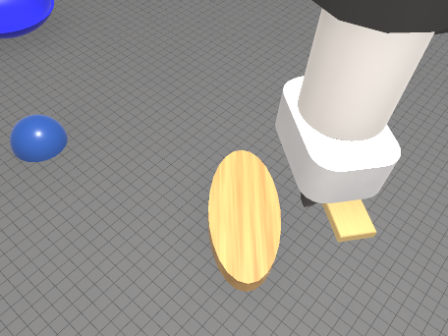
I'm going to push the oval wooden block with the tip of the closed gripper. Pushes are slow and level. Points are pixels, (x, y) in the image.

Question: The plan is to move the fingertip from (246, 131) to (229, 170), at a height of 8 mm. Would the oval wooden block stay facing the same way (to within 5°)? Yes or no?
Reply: No
